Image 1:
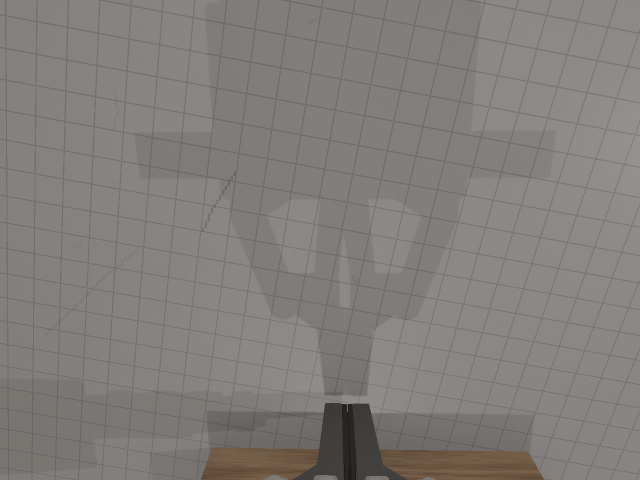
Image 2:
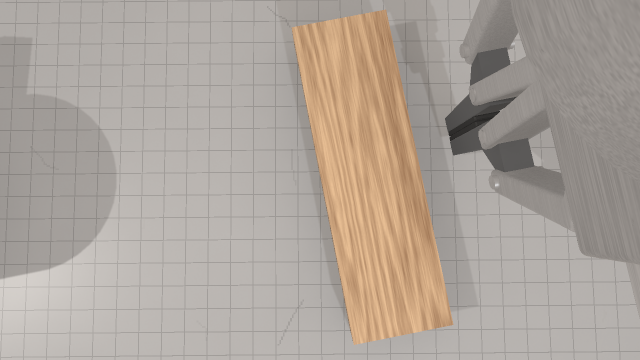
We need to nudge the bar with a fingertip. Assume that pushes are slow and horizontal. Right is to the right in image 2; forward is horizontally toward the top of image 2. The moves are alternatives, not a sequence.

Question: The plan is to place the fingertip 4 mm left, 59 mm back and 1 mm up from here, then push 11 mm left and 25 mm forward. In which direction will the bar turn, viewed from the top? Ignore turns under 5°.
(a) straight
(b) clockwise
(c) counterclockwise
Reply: a

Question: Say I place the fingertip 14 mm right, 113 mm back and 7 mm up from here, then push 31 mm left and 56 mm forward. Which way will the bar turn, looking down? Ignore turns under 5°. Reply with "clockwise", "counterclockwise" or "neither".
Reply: neither

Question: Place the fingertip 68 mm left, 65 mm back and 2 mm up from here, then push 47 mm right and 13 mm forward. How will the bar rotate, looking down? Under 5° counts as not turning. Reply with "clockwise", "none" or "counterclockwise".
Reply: counterclockwise

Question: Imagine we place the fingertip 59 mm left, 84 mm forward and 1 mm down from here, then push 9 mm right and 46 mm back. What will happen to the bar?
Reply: It slides along with almost no turn.

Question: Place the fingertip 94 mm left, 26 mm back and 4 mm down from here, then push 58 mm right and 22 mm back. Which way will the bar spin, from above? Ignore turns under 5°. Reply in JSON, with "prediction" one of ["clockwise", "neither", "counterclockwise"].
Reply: {"prediction": "counterclockwise"}

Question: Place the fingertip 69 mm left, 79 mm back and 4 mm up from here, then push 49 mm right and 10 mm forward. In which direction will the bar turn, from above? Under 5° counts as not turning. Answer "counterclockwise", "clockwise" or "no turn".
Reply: counterclockwise

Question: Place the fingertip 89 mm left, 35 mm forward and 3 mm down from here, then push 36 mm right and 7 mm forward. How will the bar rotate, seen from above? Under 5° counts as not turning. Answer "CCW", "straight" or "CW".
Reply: CW

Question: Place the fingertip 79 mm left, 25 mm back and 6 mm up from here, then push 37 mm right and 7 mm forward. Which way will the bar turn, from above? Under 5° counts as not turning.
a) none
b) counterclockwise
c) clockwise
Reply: a

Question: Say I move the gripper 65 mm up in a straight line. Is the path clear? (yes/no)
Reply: yes

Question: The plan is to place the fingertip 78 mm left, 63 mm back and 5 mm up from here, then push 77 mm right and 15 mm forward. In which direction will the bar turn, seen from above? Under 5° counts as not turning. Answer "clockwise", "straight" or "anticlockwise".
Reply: anticlockwise
